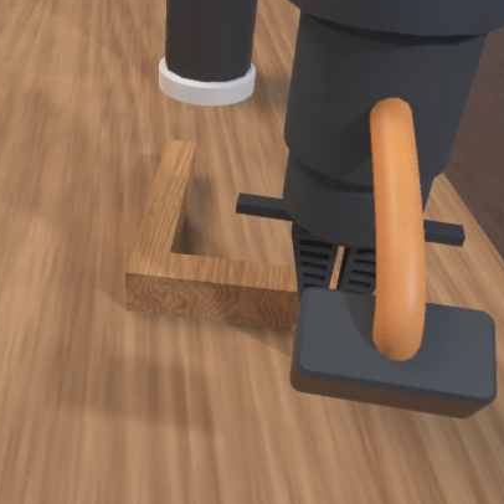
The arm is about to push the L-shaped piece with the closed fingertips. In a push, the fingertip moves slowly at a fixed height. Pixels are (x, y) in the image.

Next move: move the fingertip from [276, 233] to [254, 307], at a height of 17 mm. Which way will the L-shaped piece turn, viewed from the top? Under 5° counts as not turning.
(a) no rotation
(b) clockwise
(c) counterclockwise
b
